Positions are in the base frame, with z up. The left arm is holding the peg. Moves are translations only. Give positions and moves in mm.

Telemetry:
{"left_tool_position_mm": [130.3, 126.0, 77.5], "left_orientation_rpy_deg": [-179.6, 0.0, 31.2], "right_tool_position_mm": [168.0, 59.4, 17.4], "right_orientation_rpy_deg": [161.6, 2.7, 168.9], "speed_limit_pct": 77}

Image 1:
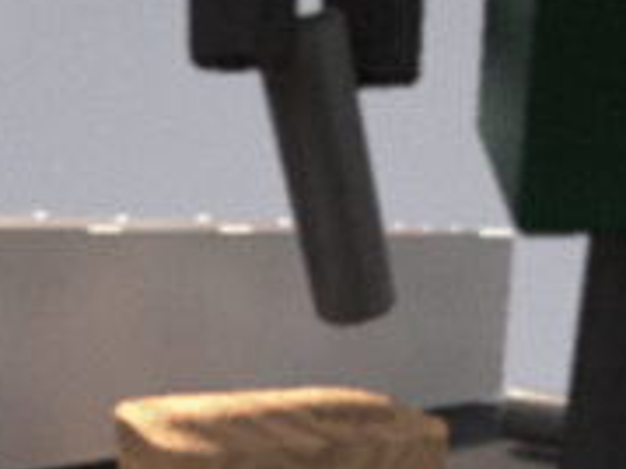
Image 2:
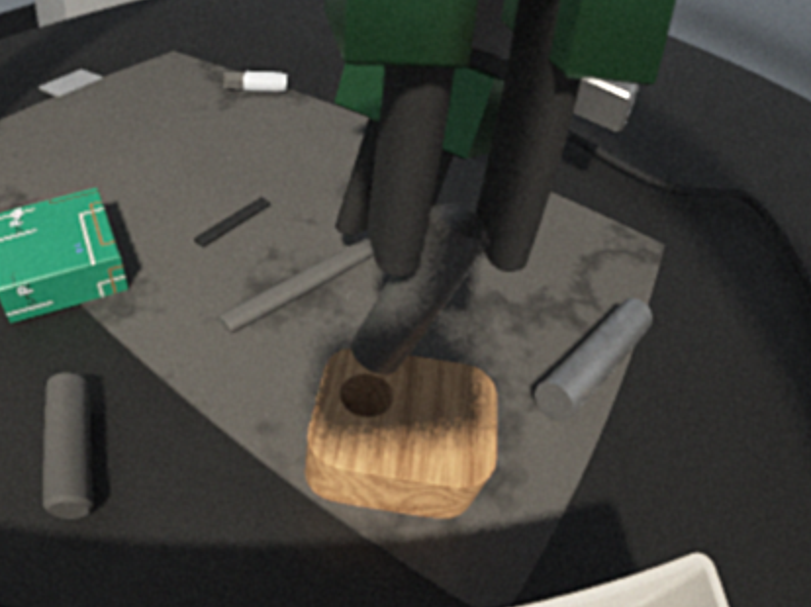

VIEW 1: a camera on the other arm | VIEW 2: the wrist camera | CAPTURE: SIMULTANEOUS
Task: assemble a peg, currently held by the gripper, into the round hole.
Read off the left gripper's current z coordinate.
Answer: 77.5
